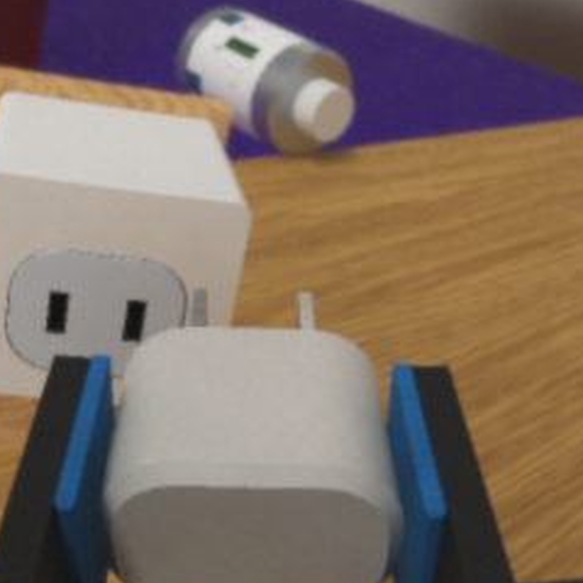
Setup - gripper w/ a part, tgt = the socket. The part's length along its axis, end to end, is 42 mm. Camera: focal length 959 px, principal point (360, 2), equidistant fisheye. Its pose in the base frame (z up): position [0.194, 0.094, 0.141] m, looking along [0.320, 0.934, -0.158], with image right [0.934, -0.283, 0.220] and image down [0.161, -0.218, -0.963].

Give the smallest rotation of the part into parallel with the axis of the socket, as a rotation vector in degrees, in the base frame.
[-3, 0, 11]
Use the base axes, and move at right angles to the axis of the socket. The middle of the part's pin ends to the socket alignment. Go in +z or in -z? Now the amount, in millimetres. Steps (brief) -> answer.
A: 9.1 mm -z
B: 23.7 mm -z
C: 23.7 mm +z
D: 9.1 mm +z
Move right ≈ -21.8 mm, along [0.95, 0.00, 0.31]
Move away from the camera ≈ 17.8 mm, along [0.31, 0.00, -0.95]
z: -21.8 × 0.31 + 17.8 × -0.95 = -23.7 mm
Answer: B
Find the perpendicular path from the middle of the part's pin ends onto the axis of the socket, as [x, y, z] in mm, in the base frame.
[-15.3, 0.0, -23.6]
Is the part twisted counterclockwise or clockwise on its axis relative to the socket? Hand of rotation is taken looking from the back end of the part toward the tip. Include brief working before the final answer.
Across its tip, its midline runs from (195, 309) to (309, 312)
Matched to the socket, that would run from (195, 300) to (308, 320)
So it's rolled about 10° counterclockwise
Answer: counterclockwise
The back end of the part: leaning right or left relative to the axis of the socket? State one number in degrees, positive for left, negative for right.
11
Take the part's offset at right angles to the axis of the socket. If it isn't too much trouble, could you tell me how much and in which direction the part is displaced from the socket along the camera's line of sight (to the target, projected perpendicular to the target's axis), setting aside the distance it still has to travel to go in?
17.8 mm toward the camera
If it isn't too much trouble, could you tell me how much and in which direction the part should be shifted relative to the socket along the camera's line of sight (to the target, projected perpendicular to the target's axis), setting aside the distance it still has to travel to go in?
17.8 mm away from the camera
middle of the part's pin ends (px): (252, 311)
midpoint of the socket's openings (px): (96, 317)
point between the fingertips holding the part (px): (250, 433)
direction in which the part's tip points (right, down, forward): [-0.09, -0.23, 0.97]
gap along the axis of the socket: 34.8 mm
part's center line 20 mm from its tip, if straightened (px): (287, 404)
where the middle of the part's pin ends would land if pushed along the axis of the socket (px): (211, 198)
